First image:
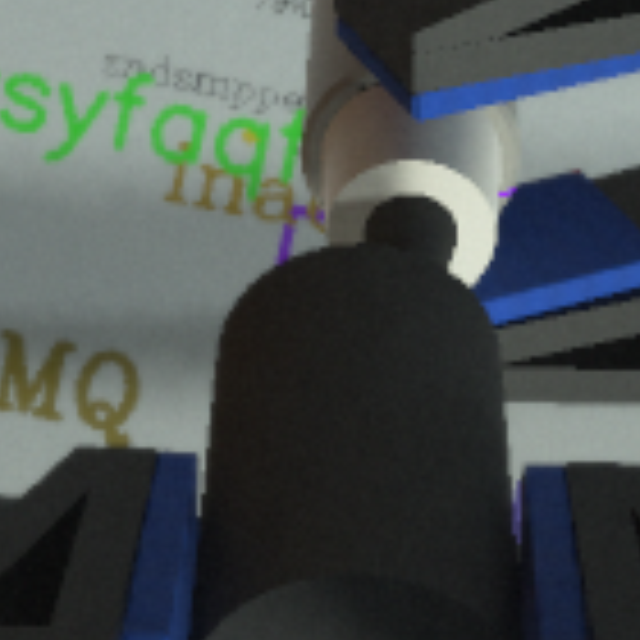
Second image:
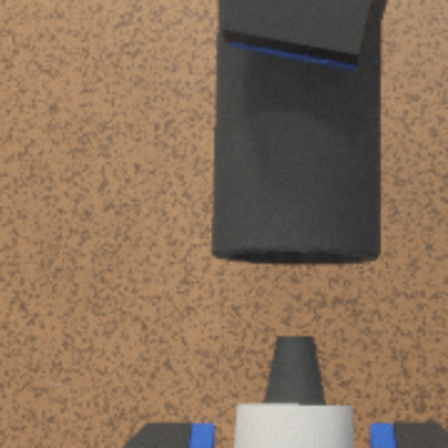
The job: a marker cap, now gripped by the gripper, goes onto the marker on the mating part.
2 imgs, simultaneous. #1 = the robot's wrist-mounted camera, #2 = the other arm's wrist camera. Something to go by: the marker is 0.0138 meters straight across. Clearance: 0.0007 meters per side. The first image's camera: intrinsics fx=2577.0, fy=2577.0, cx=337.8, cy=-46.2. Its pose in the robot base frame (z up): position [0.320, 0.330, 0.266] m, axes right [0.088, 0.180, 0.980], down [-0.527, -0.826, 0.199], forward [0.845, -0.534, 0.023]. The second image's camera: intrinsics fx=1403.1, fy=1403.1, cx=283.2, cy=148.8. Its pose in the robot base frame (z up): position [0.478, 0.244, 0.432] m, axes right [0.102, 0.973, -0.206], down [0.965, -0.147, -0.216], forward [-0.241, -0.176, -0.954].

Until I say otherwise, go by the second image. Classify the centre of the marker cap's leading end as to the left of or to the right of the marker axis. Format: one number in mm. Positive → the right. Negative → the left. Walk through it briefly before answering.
Leading end at (295, 258), marker at (295, 336)
Gap along the axis ≈ 9.0 mm
Pushed straight on, it lands at (294, 338)
Its miss has a component of 1.1 px to the left
Scale that way ≈ 9.01 px/mm
Offset = 1.1 / 9.01 = 0.1 mm
So: -0.1
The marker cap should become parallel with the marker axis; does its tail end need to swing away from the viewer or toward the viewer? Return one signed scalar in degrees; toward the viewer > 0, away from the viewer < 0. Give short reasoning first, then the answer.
Leading end at (295, 258)
20 mm back along its center line: (298, 85)
If it were straight, that would be at (297, 86)
The difference has a component of 0.5 px toward the viewer
At about 1.93 px/mm, that's 0.5 / 1.93 = 0.3 mm
Its tail end leans asin(0.3 / 20) = 1° that way, so its leading end points away from the viewer
So: -1
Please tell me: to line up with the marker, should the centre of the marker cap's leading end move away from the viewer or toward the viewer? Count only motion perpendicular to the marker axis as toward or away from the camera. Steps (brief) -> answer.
The second image: leading end at (295, 258), marker at (295, 336)
The first image: leading end at (358, 363), marker at (410, 289)
Let g be the gap along the axis, d the offset away from the second image's camera, and s the offset to the right in the second image
s ≈ -0.1 mm
In the second image it looks 8.8 mm out along the axis: 1.0 g - 0.05 d = 8.8
In the first image it looks -3.5 mm across the axis (right is positive): -1.0 d = -3.5
Solving: g = 9.0 mm, d = 3.5 mm
So: toward
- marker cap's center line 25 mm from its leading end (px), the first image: (356, 606)
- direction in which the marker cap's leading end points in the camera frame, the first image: [0.01, -0.42, 0.91]
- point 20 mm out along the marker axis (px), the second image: (297, 157)
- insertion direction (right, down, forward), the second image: [-0.02, 0.98, -0.18]
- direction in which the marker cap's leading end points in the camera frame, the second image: [-0.02, 0.99, -0.17]
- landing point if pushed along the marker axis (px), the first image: (361, 290)
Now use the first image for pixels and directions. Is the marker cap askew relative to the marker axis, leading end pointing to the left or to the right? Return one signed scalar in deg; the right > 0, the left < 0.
-1
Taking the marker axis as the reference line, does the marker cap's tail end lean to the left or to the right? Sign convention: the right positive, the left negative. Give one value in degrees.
1
